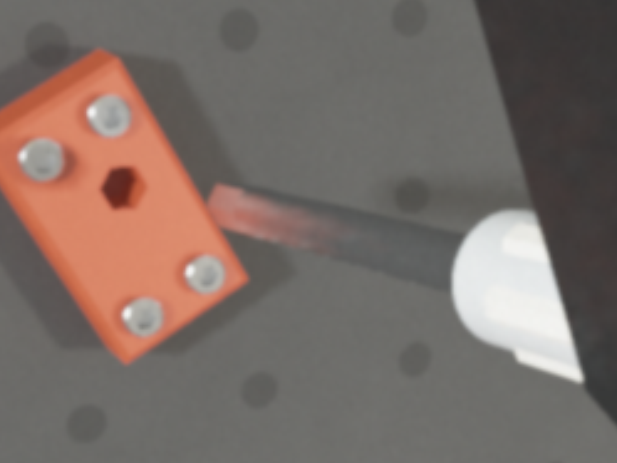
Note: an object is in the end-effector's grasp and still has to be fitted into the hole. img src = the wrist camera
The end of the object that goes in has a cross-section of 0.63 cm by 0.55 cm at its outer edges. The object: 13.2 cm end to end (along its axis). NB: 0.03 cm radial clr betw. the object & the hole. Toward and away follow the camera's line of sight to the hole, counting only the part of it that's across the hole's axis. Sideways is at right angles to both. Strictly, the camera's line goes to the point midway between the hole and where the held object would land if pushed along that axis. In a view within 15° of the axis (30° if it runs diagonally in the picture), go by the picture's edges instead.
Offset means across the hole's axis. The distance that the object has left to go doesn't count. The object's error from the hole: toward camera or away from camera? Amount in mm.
Away from camera, 6.4 mm.
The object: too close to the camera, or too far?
Too far
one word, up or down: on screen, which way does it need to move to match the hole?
down
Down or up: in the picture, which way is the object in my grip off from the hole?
up
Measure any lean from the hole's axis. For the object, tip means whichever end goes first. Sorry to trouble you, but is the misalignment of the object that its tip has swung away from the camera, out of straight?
Yes
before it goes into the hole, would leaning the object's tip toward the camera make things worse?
no
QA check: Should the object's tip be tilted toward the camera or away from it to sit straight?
The tip should be tilted 4° toward the camera.
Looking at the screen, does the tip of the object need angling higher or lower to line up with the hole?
Higher
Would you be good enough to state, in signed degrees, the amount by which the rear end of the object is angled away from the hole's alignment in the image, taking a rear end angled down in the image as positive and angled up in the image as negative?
-6°
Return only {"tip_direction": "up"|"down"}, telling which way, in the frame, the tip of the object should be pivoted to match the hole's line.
{"tip_direction": "up"}
